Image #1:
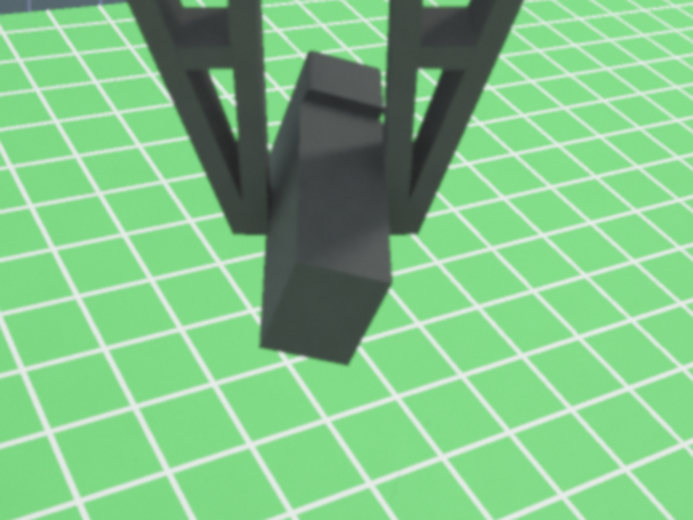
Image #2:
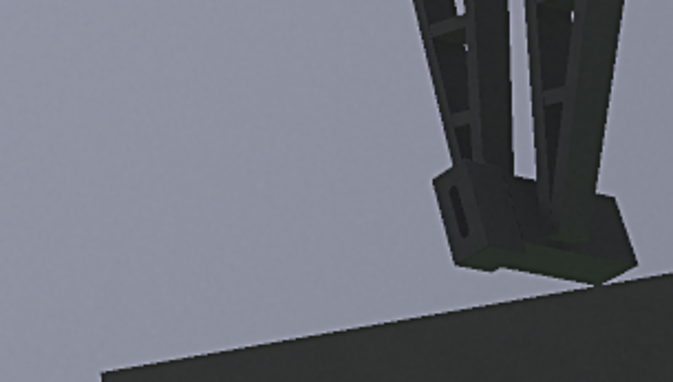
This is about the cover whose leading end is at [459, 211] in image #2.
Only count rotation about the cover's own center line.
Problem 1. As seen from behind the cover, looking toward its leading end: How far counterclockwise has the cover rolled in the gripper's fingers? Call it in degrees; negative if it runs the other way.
-18.0
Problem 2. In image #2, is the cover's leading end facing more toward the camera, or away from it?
toward
